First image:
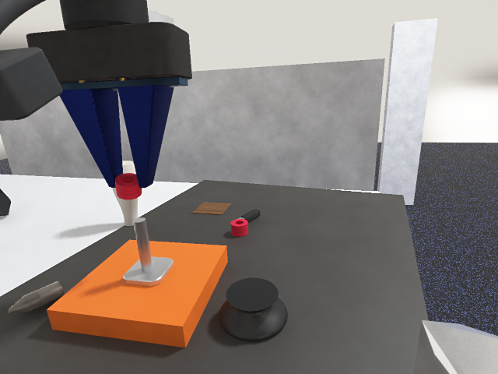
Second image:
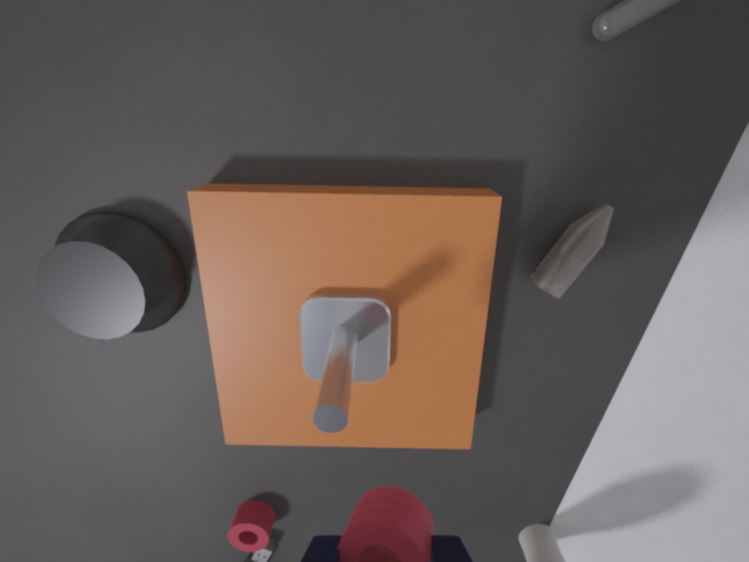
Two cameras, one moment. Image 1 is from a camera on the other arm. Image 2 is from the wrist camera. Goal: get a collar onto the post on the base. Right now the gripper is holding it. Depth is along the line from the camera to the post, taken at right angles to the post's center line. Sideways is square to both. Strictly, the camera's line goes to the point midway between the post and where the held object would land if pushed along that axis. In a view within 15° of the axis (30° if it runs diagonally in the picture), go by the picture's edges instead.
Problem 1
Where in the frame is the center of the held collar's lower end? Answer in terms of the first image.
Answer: (129, 192)
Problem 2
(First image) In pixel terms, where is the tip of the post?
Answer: (139, 220)
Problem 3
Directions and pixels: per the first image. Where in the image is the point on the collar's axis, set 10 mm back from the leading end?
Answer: (128, 183)
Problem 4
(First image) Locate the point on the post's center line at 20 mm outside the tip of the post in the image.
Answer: (135, 197)
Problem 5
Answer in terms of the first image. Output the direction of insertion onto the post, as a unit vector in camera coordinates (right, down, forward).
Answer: [0.05, 0.95, 0.32]
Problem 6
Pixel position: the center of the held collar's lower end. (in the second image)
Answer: (393, 523)
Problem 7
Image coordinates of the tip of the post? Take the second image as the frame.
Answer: (330, 419)
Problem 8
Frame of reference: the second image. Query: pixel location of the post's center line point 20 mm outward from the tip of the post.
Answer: (320, 475)
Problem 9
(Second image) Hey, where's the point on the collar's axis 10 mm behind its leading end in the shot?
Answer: (384, 552)
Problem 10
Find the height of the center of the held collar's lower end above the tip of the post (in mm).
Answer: 17 mm
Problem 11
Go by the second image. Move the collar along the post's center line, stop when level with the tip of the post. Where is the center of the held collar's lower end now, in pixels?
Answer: (392, 472)
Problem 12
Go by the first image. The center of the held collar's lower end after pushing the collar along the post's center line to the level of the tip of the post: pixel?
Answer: (132, 210)
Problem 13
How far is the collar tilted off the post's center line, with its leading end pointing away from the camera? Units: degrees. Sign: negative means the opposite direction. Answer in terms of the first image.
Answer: 19
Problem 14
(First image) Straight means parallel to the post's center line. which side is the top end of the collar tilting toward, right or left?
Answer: right
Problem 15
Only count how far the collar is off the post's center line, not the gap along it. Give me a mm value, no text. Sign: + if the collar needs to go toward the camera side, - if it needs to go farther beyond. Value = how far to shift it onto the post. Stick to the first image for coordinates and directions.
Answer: 26
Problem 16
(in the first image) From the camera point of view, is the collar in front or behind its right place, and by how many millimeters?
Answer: Behind, 26 mm
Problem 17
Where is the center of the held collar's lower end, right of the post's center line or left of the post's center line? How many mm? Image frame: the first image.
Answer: left, 4 mm
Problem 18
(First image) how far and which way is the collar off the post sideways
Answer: 4 mm left
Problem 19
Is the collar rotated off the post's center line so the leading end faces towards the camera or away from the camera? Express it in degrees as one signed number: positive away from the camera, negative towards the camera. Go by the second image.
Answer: 13
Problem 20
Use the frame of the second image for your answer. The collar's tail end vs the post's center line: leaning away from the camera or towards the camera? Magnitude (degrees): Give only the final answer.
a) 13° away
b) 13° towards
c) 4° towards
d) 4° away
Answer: b
